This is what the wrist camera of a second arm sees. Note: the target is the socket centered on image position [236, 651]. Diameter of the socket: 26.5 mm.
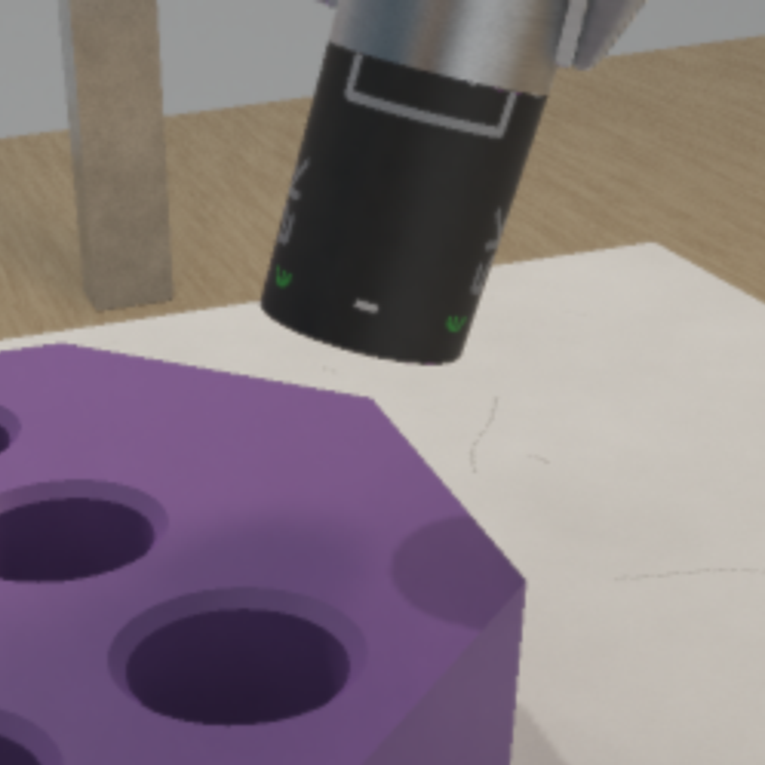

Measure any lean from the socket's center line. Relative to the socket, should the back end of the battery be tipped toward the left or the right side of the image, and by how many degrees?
Toward the left side, 16 degrees

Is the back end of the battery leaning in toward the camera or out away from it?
away

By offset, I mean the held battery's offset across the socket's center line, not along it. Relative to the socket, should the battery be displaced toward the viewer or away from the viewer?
Toward the viewer

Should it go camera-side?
Yes.

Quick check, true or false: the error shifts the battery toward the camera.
False

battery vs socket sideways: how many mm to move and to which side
15.0 mm, left

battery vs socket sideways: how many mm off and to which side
15.0 mm, right
